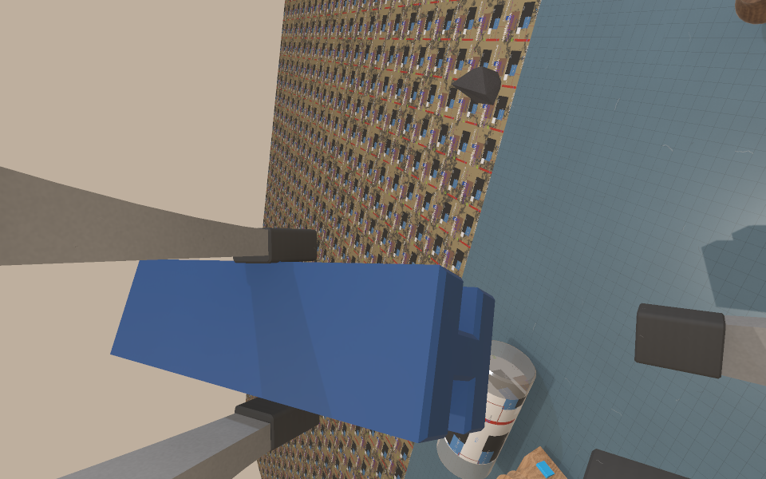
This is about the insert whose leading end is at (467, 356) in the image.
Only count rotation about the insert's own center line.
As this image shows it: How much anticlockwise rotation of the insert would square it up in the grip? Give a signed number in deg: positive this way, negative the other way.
+17.1
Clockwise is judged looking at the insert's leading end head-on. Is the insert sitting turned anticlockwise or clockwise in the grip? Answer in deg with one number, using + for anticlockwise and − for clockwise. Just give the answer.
-17.1
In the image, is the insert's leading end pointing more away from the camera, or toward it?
Toward
